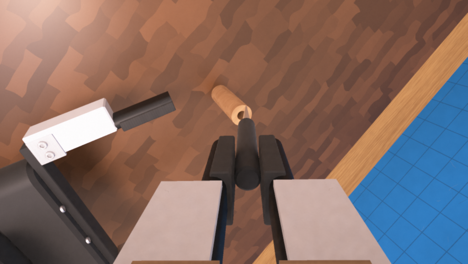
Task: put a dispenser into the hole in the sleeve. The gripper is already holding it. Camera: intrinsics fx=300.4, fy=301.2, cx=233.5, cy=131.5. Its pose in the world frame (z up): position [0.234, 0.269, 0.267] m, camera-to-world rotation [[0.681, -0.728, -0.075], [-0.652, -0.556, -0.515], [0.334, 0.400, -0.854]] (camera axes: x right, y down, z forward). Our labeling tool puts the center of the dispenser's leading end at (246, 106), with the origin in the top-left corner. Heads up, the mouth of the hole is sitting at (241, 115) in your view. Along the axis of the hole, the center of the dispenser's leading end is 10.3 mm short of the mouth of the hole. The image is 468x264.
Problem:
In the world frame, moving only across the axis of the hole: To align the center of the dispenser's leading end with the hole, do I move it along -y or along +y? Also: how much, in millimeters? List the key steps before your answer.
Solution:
Move right ≈ 0.4 mm, along [0.72, -0.69, 0.00]
Move toward the bottom of the picture ≈ 11.4 mm, along [-0.69, -0.72, 0.00]
y: 0.4 × -0.69 + 11.4 × -0.72 = -8.5 mm
Final answer: 8.5 mm -y
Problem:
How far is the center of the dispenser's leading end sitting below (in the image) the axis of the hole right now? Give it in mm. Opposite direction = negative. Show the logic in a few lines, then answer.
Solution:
Tip at (246, 106), hole at (241, 115)
Gap along the axis ≈ 10.3 mm
Pushed straight in, it lands at (241, 102)
Its miss has a component of 13.0 px toward the top of the picture
Scale that way ≈ 1.14 px/mm
Offset = 13.0 / 1.14 = 11.4 mm
Final answer: -11.4
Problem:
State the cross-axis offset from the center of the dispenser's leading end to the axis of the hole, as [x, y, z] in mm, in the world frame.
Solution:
[-7.6, -8.5, 0.0]
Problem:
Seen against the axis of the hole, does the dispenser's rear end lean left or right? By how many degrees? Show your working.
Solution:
Tip at (246, 106)
50 mm back along its center line: (246, 123)
If it were straight, that would be at (274, 132)
The difference has a component of 26.3 px left
At about 1.45 px/mm, that's 26.3 / 1.45 = 18.1 mm
Its rear end leans asin(18.1 / 50) = 21° that way, so its tip points right
Final answer: 21 degrees left
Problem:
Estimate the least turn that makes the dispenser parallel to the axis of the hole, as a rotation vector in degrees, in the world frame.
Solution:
[21, 10, 0]
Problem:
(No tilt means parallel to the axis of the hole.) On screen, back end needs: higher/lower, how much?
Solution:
Lower, 8°
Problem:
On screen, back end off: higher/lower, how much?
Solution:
Higher, 8°
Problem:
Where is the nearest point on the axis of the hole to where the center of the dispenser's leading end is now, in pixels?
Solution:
(246, 119)
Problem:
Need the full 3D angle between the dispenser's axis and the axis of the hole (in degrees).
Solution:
23
